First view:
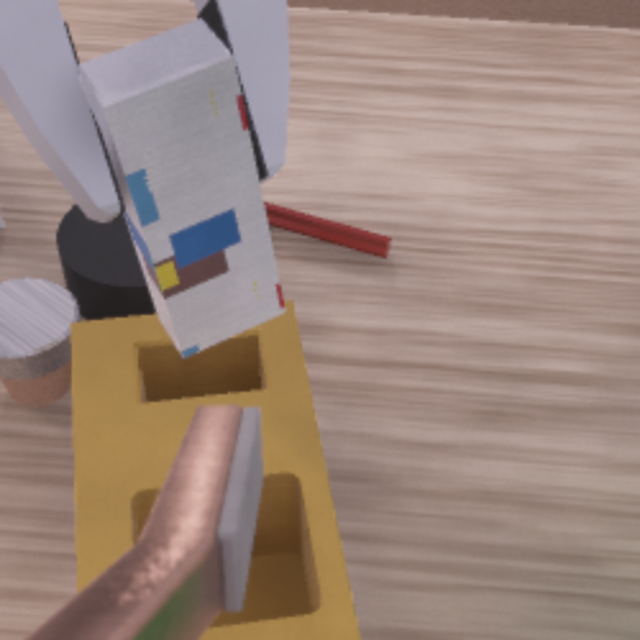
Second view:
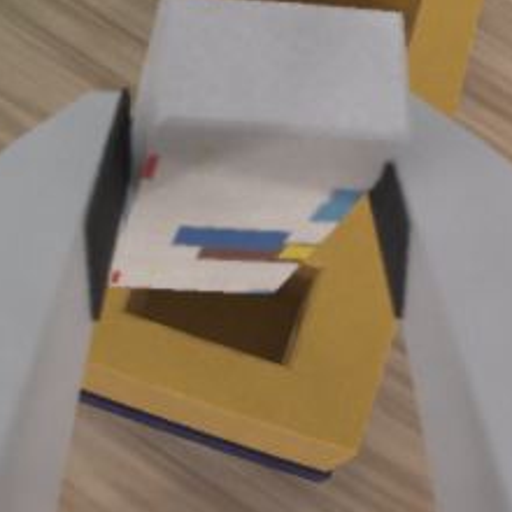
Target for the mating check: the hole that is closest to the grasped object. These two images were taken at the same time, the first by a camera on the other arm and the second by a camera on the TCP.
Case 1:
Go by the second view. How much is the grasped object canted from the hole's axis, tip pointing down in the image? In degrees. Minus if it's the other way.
-0.8
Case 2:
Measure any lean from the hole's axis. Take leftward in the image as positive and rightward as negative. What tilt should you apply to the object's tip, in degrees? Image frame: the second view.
-7.0°
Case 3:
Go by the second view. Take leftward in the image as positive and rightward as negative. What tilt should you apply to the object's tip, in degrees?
-7.0°
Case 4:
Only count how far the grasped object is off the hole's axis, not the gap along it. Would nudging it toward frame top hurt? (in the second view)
Yes
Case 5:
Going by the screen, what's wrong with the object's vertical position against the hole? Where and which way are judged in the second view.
It's high
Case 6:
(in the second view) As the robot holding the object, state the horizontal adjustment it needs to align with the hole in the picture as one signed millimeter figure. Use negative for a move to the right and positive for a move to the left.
-6.0 mm
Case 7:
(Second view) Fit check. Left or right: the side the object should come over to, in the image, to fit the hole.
Right
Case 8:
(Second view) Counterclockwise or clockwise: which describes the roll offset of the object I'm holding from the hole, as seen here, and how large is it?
Counterclockwise, 18.4°.
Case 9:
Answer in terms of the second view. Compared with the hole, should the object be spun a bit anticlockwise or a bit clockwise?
clockwise
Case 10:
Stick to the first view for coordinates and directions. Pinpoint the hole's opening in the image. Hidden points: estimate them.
(200, 365)
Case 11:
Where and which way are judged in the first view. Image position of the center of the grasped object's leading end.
(222, 317)
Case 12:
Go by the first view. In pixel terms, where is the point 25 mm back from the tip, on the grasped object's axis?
(202, 242)
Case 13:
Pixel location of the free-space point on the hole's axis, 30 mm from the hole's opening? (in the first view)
(190, 278)
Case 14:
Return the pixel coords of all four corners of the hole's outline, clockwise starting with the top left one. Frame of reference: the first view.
(136, 345), (257, 332), (266, 386), (140, 400)
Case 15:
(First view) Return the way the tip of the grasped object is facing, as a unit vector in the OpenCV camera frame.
[0.09, 0.60, 0.80]
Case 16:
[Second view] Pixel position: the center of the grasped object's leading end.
(191, 246)
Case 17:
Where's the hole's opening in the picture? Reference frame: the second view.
(222, 289)
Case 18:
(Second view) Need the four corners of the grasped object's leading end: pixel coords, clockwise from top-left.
(117, 201), (266, 210), (267, 289), (113, 282)
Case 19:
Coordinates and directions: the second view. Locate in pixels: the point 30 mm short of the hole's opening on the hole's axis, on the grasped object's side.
(231, 243)
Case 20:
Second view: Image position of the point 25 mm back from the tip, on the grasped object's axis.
(215, 201)
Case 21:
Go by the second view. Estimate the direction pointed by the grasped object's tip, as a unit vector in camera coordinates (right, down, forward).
[-0.13, 0.43, 0.89]
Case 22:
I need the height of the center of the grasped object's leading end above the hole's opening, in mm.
17.2
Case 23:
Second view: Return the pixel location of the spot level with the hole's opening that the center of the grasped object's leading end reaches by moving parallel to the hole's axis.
(190, 272)
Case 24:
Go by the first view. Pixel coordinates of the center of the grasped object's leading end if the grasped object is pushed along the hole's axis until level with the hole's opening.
(227, 365)
